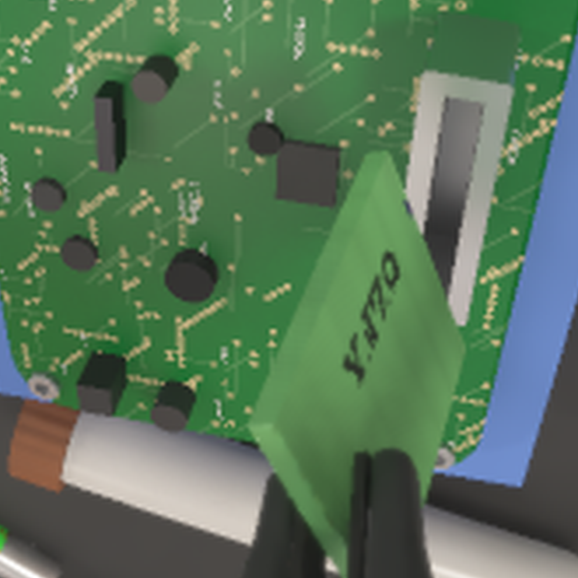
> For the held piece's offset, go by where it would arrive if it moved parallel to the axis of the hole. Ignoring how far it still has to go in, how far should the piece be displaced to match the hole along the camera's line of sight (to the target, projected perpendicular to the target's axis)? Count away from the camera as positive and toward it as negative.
+1 mm
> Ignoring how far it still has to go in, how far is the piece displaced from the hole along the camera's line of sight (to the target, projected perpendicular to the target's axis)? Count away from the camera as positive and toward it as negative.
-1 mm
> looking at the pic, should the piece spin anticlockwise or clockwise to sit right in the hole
clockwise
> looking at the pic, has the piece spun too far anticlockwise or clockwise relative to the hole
anticlockwise
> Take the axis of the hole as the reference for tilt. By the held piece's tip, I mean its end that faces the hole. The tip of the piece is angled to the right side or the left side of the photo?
It is angled to the right side.
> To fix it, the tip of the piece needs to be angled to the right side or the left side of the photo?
It needs to be angled to the left side.
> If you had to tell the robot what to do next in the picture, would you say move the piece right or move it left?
I'd say move it right.
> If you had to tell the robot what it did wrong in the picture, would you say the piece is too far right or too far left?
I'd say it's too far left.
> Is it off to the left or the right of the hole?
left
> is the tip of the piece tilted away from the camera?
no
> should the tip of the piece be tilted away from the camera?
yes
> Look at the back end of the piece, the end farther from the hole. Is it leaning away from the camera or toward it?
Away
